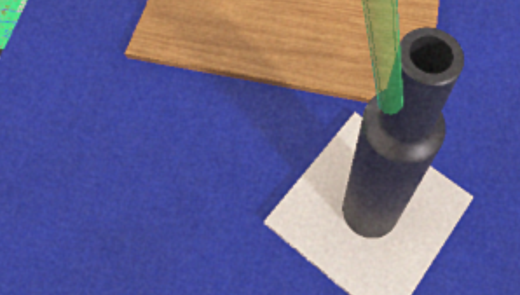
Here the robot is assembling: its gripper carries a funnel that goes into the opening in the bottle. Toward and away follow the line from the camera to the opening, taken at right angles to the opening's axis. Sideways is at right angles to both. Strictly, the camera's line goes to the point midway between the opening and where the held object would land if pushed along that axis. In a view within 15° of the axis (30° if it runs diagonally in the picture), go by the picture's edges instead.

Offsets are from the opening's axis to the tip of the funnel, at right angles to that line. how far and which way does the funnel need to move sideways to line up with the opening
5 mm right

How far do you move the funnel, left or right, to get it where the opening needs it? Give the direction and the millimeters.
5 mm right

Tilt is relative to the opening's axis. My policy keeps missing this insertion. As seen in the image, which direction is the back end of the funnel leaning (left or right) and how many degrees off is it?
Left, 14 degrees

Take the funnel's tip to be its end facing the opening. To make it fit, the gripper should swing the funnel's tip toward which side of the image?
Left

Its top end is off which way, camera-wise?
Away from the camera.

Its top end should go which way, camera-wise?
Toward the camera.

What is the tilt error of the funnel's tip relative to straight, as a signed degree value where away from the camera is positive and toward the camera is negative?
-6°

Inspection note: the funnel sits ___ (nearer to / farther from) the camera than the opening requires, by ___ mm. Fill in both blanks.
Nearer to, 17 mm

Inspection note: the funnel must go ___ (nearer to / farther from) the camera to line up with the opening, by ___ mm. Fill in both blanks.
Farther from, 17 mm

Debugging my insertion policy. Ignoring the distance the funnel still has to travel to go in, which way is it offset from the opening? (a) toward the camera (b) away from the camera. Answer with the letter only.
a
